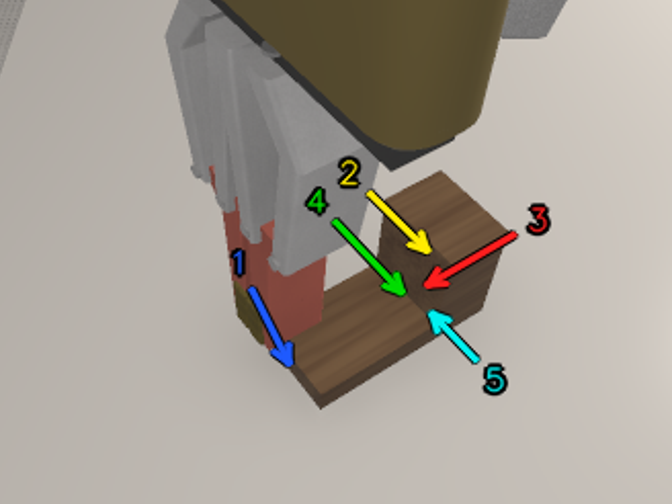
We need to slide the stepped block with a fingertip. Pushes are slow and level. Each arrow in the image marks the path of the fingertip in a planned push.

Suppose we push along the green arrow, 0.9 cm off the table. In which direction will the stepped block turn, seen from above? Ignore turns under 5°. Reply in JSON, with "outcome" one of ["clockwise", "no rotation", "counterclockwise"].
{"outcome": "no rotation"}
